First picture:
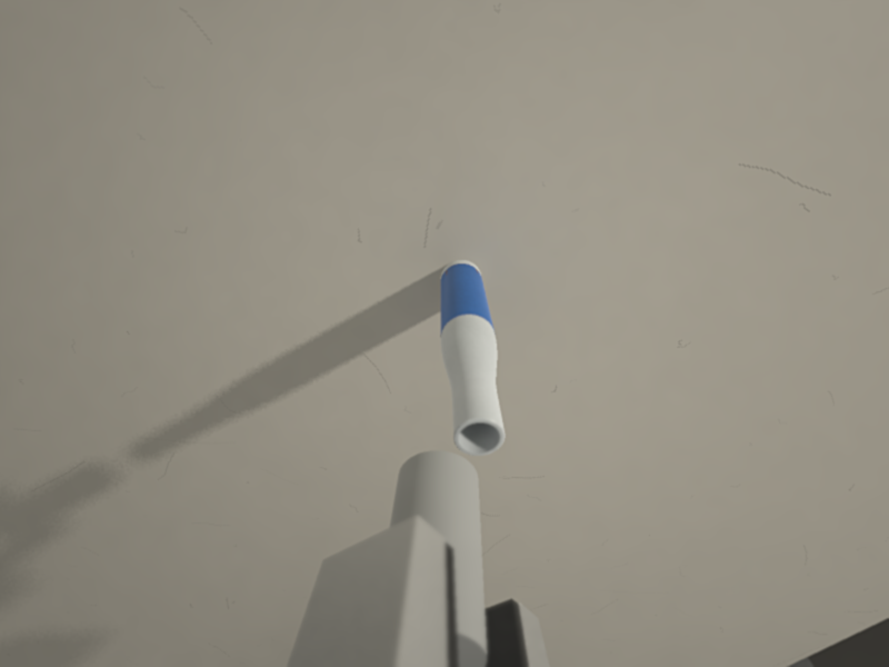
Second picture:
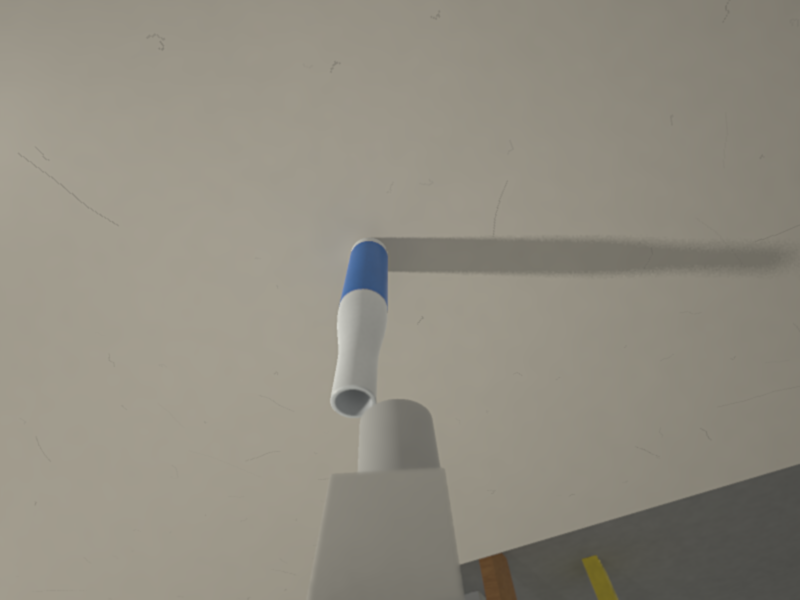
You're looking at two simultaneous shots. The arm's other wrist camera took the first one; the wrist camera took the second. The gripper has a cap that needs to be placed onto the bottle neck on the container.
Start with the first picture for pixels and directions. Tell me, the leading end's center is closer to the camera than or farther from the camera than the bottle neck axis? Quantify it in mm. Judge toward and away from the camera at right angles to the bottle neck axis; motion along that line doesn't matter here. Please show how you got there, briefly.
The first picture: leading end at (438, 478), bottle neck at (479, 438)
The second picture: leading end at (396, 423), bottle neck at (353, 402)
Let g be the gap along the axis, d the offset away from the first picture's camera, and s the offset to the right in the first picture
s ≈ -9.1 mm
In the first picture it looks 7.2 mm out along the axis: 0.7 g + 0.71 d + 0.05 s = 7.2
In the second picture it looks 3.7 mm out along the axis: 0.72 g - 0.65 d - 0.24 s = 3.7
Solving: g = 6.3 mm, d = 4.6 mm
=> farther, 4.6 mm
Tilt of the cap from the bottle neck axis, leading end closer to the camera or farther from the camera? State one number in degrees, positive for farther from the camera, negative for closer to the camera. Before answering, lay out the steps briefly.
If it were straight, the cap would be seen about 50° from end-on
It's seen about 49° from end-on
Its rear end leans 50 - 49 = 1° closer to the camera, so its leading end points farther from the camera
=> +1
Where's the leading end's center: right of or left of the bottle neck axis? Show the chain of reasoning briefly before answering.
Leading end at (438, 478), bottle neck at (479, 438)
Gap along the axis ≈ 6.2 mm
Pushed straight on, it lands at (438, 455)
Its miss has a component of 41.8 px left
Scale that way ≈ 4.61 px/mm
Offset = 41.8 / 4.61 = 9.1 mm
=> left
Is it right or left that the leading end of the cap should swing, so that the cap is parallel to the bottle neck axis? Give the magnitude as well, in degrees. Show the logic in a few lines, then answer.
Leading end at (438, 478)
10 mm back along its center line: (435, 521)
If it were straight, that would be at (438, 522)
The difference has a component of 2.3 px left
At about 5.38 px/mm, that's 2.3 / 5.38 = 0.4 mm
Its rear end leans asin(0.4 / 10) = 2° that way, so its leading end points right
=> left, 2 degrees
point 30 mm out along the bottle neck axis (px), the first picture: (495, 582)
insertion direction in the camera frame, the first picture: [-0.01, -0.50, 0.87]
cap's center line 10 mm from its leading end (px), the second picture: (398, 463)
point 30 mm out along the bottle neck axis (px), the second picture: (339, 535)
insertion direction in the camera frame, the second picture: [-0.03, -0.51, 0.86]
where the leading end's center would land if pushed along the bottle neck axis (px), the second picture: (395, 402)
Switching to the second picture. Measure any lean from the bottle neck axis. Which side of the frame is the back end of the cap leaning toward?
Right
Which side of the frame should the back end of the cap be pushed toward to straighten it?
Left
